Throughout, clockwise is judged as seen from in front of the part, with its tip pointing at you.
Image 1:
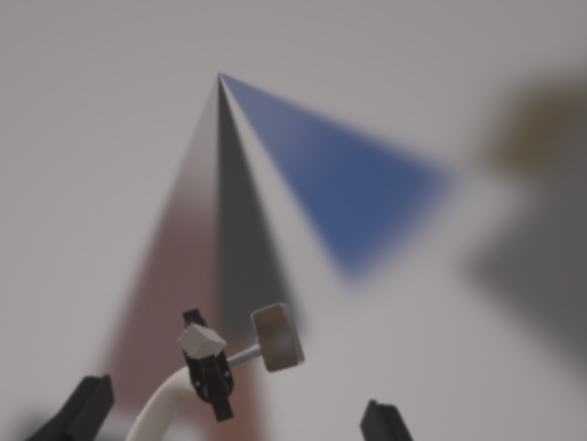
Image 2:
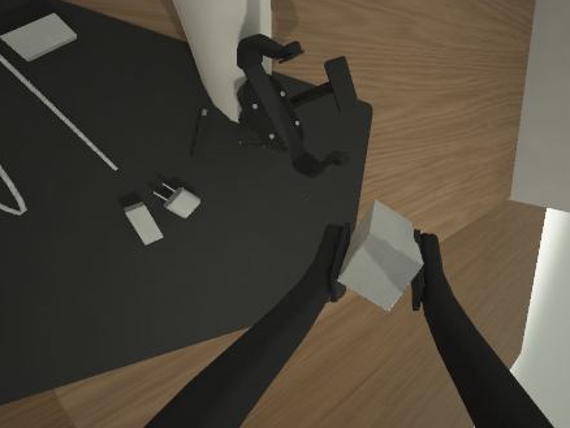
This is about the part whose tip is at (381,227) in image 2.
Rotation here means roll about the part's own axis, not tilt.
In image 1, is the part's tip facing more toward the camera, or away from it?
Toward
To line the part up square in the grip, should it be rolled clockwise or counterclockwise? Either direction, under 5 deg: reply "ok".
Clockwise
